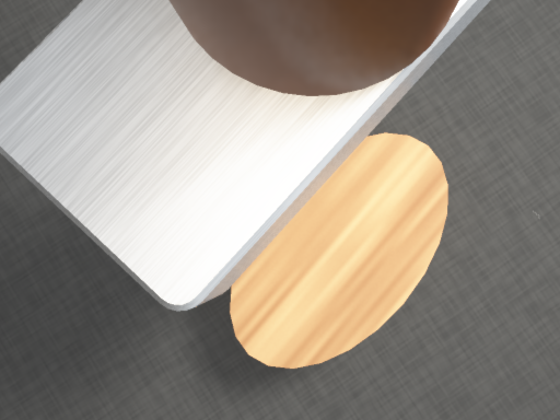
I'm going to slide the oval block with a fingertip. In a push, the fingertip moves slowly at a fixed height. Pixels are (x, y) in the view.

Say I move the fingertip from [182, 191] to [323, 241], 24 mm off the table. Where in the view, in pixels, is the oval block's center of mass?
[339, 247]

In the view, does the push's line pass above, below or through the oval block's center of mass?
Through it

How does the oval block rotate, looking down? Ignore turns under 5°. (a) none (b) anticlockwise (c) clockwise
a
